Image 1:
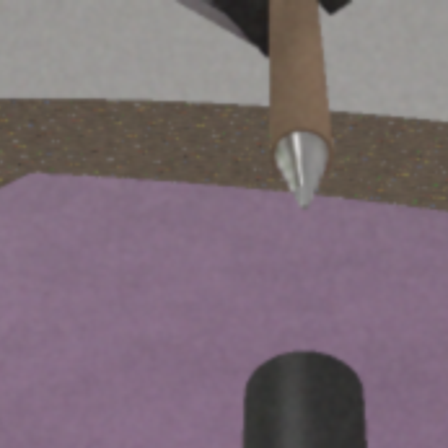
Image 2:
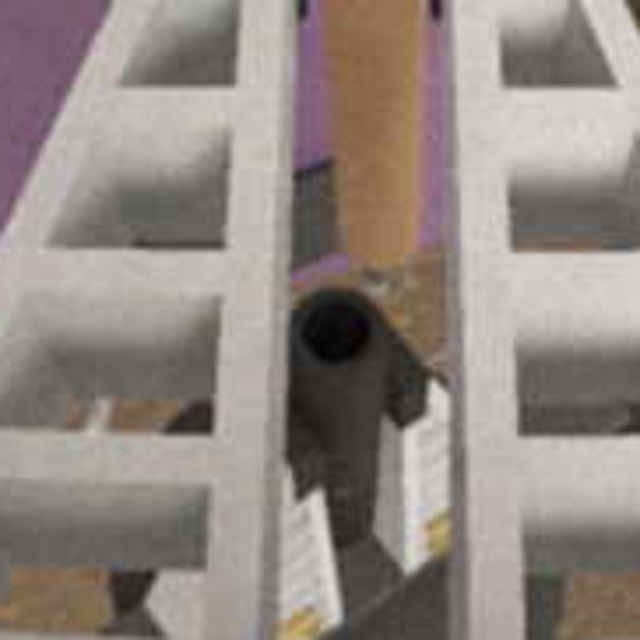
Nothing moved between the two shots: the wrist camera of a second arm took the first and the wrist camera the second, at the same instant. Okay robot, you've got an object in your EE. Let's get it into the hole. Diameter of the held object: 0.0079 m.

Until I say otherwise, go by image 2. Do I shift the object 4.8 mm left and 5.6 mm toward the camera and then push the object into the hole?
No. That move goes the wrong way. Shift the object 4.8 mm left and 5.6 mm away from the camera. Then guide it straight in.
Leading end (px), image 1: (304, 207)
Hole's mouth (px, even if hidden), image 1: (304, 394)
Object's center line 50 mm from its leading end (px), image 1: (296, 45)
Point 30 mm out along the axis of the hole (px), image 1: (301, 236)
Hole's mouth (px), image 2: (336, 331)
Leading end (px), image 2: (380, 290)
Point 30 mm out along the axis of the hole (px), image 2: (336, 220)
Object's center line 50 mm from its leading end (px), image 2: (374, 16)
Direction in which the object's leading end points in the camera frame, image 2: [0.05, 0.57, 0.82]
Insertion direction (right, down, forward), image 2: [0.02, 0.56, 0.83]
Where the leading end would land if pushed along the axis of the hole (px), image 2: (376, 376)
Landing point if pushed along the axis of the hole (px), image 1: (307, 339)
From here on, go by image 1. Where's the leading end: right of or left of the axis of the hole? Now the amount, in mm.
Right, 0.4 mm
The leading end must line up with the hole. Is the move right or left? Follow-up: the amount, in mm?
Left, 0.4 mm
